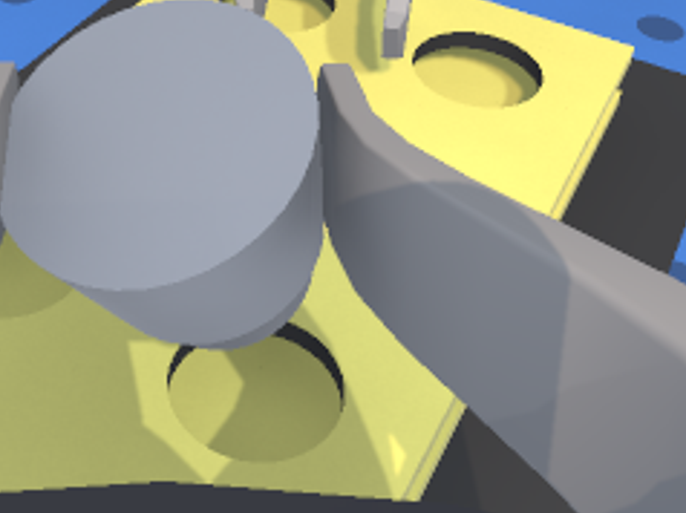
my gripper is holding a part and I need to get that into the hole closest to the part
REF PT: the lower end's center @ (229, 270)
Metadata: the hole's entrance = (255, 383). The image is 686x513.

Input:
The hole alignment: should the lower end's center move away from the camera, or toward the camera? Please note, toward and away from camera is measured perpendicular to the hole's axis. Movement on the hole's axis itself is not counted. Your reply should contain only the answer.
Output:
Toward
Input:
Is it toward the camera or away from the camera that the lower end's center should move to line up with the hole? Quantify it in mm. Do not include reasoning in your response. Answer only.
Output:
Toward, 3 mm
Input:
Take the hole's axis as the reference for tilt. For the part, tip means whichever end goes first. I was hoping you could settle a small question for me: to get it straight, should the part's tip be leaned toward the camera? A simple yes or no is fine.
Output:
Yes
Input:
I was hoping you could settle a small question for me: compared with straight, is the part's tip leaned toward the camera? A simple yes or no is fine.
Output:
No
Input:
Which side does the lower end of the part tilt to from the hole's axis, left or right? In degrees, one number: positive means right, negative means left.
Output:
15.8
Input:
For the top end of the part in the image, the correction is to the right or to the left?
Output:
right
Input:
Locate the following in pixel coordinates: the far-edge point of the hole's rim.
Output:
(259, 315)
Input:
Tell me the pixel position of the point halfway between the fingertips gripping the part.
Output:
(167, 120)
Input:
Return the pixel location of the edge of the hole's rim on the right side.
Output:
(345, 392)
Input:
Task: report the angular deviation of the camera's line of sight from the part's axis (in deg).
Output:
30.1 degrees
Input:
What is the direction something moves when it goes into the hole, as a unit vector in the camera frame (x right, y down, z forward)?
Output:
[-0.01, 0.82, 0.57]
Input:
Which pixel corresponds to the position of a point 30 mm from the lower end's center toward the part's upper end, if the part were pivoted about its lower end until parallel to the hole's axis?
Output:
(239, 98)
